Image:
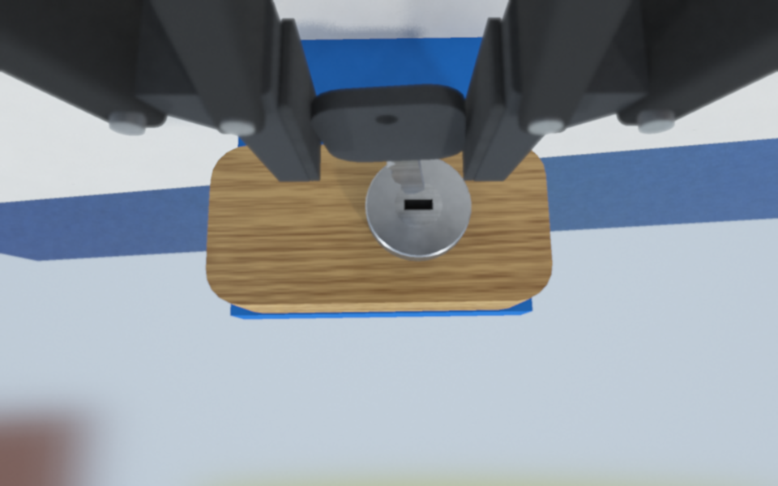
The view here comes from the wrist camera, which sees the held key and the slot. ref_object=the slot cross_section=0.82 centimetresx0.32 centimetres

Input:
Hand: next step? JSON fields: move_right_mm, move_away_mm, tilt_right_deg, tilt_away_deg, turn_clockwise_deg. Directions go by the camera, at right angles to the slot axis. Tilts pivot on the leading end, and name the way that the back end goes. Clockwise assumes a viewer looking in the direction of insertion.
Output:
{"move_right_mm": 2.8, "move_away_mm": 0.4, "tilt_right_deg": 6, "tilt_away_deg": 2, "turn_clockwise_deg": -1}
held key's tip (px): (410, 189)
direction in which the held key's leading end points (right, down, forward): [0.12, 0.19, 0.97]
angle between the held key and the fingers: 7°
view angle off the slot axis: 16°
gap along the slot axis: 14.7 mm
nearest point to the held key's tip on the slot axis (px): (421, 189)
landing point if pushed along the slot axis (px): (408, 204)
